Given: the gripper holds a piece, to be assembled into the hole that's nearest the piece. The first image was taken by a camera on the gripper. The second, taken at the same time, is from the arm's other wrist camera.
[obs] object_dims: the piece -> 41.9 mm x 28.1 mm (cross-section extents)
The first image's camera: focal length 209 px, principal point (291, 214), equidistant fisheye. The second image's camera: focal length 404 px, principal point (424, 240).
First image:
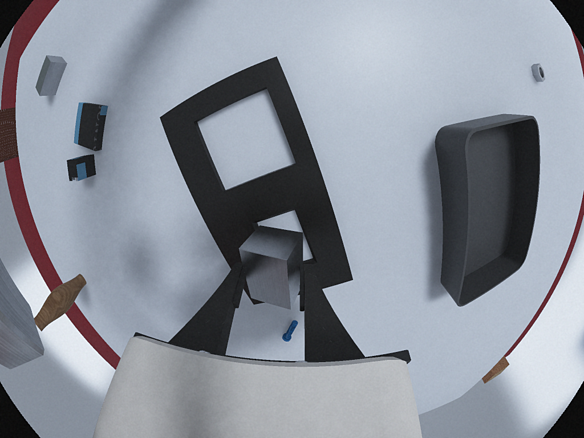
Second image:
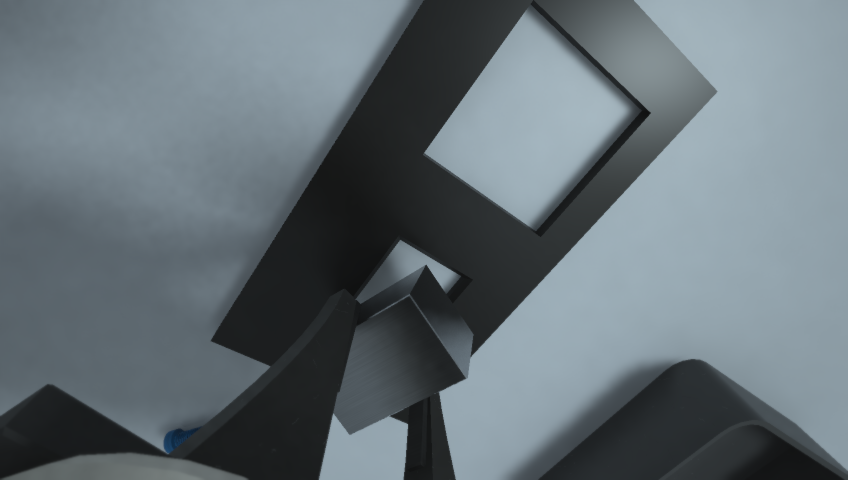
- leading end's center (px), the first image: (282, 255)
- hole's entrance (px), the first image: (285, 243)

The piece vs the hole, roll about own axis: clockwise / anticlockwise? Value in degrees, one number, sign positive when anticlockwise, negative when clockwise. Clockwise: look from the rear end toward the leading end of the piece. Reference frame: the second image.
-19
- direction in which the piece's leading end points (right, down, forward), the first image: [0.34, -0.46, 0.82]
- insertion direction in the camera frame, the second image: [-0.10, -0.43, 0.90]
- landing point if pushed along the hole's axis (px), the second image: (397, 303)
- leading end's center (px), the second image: (399, 328)
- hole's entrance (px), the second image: (400, 304)
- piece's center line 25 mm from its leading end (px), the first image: (266, 281)

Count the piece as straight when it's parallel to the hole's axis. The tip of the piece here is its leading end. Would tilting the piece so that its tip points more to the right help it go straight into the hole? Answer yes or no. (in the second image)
no

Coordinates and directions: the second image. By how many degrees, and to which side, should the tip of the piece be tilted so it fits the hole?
15° to the left

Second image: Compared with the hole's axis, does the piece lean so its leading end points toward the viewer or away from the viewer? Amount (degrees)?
away, 12°

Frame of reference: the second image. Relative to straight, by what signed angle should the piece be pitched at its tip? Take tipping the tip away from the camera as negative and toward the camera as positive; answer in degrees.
+12°
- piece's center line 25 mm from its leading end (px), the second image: (378, 368)
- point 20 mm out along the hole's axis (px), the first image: (283, 259)
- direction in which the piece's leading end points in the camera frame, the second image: [0.18, -0.25, 0.95]
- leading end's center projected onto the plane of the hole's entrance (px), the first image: (284, 244)
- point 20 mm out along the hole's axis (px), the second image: (403, 339)
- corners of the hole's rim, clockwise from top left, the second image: (400, 242), (465, 281), (399, 358), (336, 327)

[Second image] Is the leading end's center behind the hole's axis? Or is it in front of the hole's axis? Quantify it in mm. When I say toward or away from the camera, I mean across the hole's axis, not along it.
in front, 0.6 mm
